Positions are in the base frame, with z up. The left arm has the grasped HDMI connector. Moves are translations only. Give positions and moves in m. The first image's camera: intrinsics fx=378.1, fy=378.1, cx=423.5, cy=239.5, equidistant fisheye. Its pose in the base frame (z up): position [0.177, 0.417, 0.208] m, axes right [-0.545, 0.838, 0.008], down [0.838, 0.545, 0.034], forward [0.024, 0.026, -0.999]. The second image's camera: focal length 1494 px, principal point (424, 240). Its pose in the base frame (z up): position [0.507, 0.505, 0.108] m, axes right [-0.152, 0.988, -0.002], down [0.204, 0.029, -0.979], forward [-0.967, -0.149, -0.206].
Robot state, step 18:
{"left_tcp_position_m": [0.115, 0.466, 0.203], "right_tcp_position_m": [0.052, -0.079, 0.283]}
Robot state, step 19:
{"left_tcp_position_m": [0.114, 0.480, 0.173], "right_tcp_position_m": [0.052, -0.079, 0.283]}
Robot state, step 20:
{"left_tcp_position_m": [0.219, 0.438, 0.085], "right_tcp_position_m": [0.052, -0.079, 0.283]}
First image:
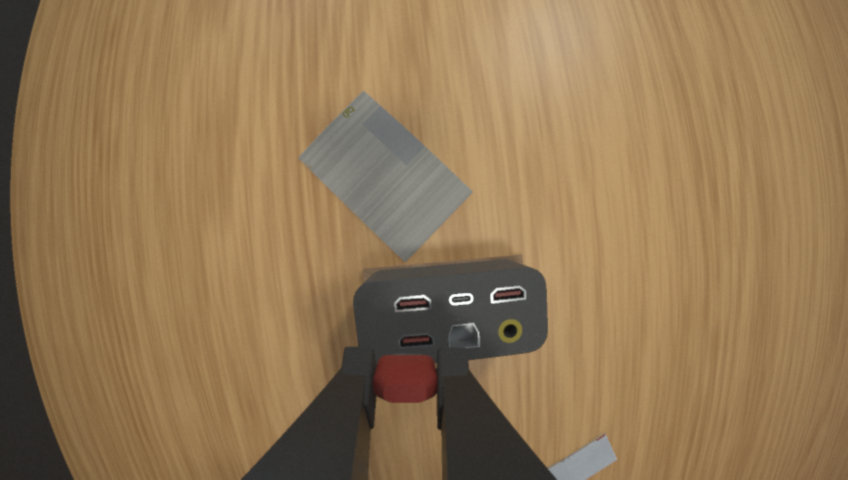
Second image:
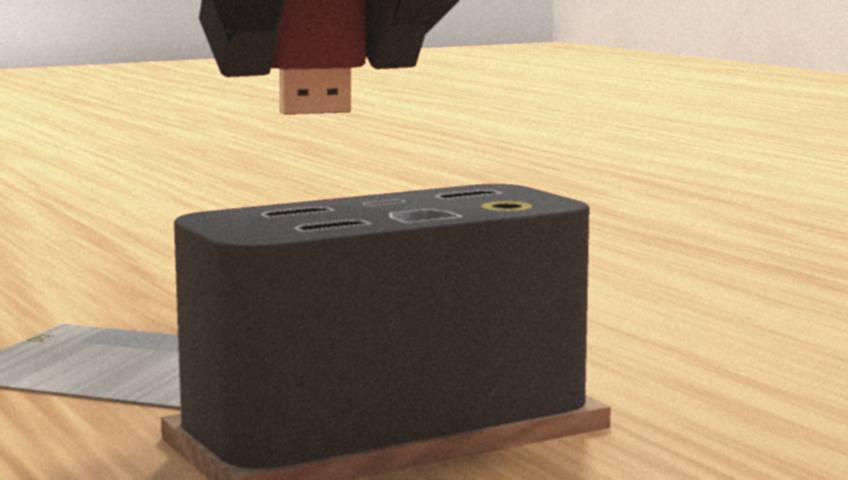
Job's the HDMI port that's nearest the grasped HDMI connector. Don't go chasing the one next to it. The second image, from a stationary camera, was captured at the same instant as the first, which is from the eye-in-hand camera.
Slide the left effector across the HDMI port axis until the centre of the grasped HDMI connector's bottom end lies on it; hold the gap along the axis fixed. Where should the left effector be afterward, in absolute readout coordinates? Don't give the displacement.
[0.217, 0.441, 0.085]

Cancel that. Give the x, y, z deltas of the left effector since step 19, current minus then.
[0.105, -0.042, -0.088]

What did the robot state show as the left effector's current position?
[0.219, 0.438, 0.085]

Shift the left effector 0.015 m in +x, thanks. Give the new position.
[0.234, 0.438, 0.085]
